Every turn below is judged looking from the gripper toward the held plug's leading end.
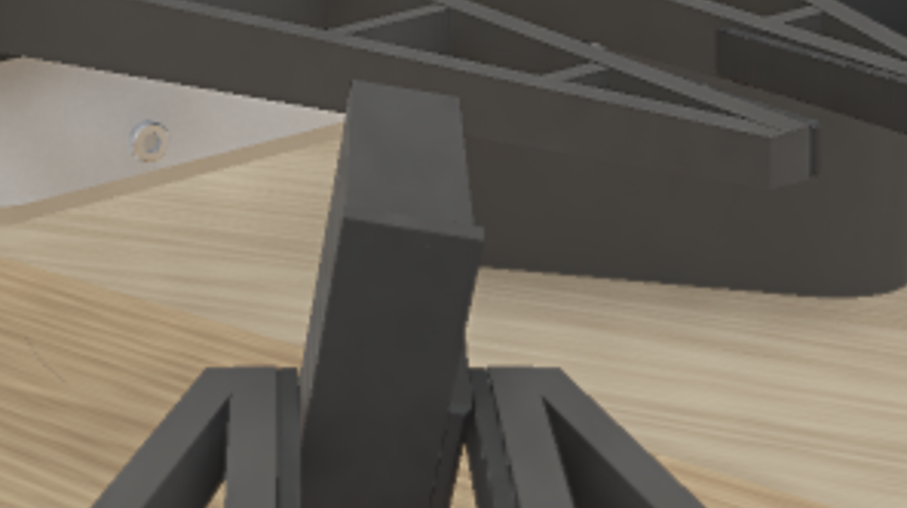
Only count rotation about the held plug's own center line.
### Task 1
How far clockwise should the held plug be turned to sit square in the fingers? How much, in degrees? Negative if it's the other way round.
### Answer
-9

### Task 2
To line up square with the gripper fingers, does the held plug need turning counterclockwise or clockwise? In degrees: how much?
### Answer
counterclockwise, 9°
